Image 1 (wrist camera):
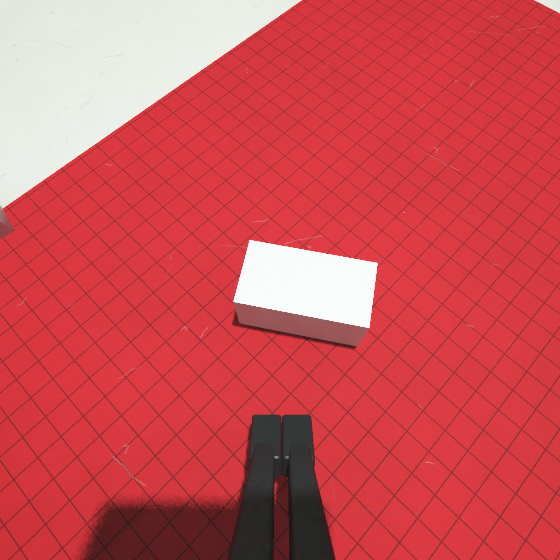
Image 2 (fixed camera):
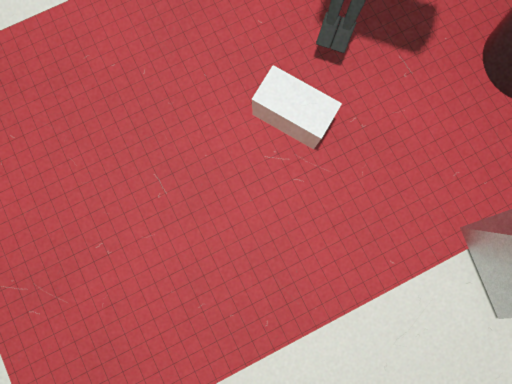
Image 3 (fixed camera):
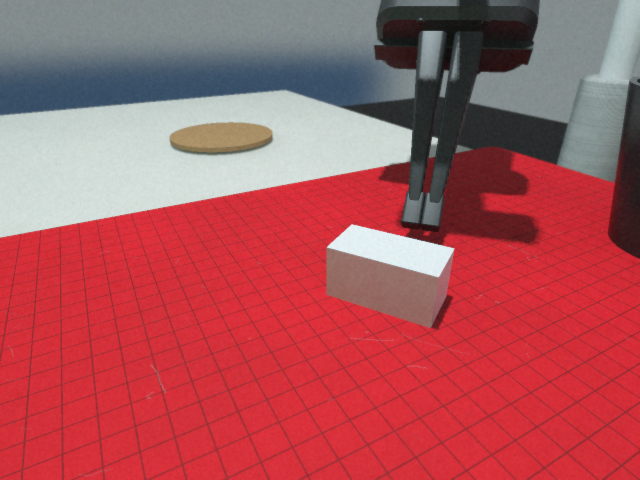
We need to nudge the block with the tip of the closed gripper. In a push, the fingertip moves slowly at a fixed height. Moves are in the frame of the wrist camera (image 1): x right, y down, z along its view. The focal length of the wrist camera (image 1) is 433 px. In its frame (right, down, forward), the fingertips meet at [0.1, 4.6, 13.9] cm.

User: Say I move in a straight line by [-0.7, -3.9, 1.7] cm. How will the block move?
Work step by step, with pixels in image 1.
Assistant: The push goes from [281, 423] to [262, 300].
In image 1, it goes mostly up.
The center of mass is at [305, 294].
The push's line passes left of the center of mass.
Pushing up, left of the center of mass, turns it clockwise.
Answer: It slides, and turns clockwise by about 20° (seen from above).

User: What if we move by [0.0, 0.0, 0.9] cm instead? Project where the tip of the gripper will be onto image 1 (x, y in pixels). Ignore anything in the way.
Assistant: [281, 414]

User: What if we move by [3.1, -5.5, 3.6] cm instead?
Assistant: [357, 257]

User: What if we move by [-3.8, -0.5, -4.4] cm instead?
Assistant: [109, 468]
